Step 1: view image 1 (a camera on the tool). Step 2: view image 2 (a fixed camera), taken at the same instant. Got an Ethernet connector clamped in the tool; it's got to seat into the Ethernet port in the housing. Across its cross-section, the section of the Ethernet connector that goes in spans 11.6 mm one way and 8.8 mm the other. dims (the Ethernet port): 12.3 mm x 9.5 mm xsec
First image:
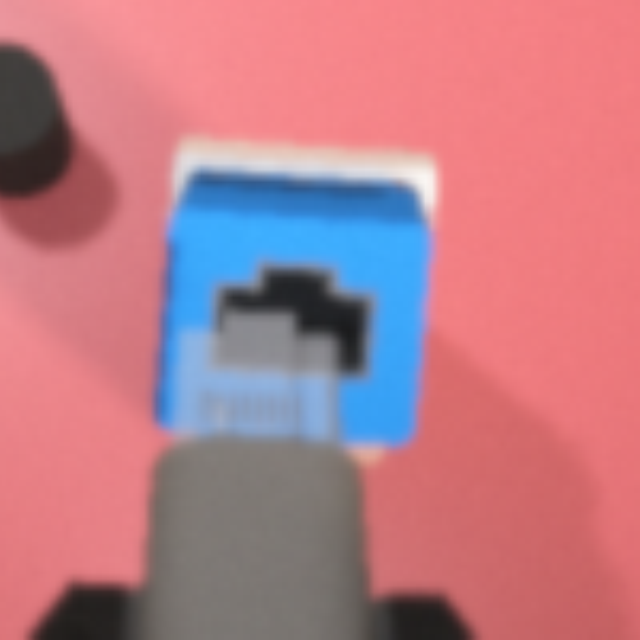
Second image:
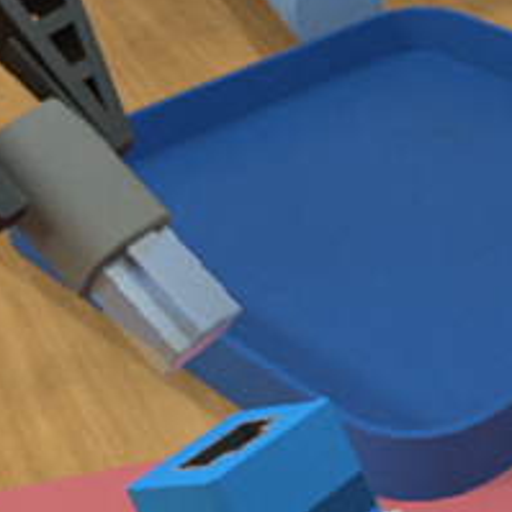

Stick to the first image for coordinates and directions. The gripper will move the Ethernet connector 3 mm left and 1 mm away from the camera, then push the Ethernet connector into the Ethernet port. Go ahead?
Not yet. That move goes the wrong way. Swing the Ethernet connector's rear end 5° left and 24° toward the camera, pivoting on its tip. Shift the Ethernet connector 3 mm right and 1 mm away from the camera. Then guide it straight in.

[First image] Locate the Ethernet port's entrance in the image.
[291, 331]

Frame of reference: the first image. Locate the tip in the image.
[254, 361]

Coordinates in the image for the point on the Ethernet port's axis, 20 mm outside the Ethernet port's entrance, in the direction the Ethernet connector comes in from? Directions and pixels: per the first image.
[285, 408]

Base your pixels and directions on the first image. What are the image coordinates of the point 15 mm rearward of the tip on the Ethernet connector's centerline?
[254, 494]

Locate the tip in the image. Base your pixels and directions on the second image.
[203, 343]

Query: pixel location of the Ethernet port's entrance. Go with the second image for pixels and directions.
[225, 443]

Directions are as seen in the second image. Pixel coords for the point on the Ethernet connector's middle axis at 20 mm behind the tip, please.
[102, 231]

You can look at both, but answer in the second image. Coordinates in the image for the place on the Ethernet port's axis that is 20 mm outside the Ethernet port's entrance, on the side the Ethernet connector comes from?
[159, 306]

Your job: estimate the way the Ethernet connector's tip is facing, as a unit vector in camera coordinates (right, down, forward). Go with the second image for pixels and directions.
[0.67, 0.72, -0.17]

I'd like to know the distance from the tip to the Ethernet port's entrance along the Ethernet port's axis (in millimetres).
13 mm

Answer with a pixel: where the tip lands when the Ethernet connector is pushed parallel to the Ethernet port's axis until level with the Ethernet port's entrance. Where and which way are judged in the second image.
[246, 433]

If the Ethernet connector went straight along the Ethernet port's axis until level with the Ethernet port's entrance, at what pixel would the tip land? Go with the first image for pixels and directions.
[261, 314]
